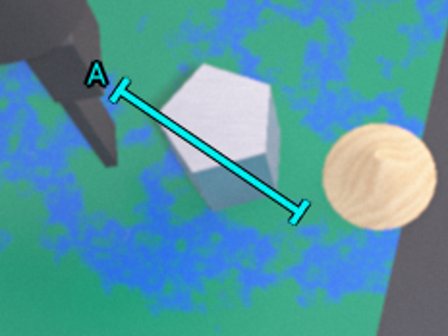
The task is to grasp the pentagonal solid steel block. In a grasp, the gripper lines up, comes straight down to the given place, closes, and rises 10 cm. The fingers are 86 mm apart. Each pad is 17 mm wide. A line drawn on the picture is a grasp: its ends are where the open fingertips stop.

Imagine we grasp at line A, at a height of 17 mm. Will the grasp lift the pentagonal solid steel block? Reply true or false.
true
